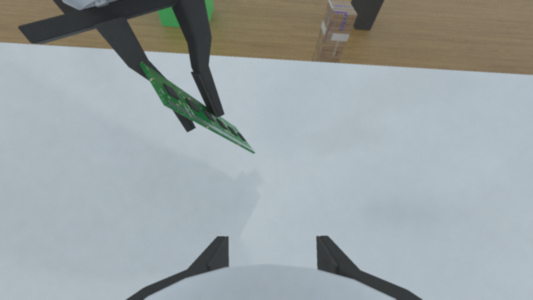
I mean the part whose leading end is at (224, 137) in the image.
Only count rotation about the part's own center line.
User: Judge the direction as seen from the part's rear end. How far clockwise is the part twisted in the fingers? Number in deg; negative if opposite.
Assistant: +27
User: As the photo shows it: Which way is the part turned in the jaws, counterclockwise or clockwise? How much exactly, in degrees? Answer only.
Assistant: Counterclockwise, 27°
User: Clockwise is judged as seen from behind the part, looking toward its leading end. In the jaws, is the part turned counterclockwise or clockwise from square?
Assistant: Clockwise
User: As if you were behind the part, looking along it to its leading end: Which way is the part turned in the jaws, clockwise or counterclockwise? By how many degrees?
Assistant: Clockwise, 27°
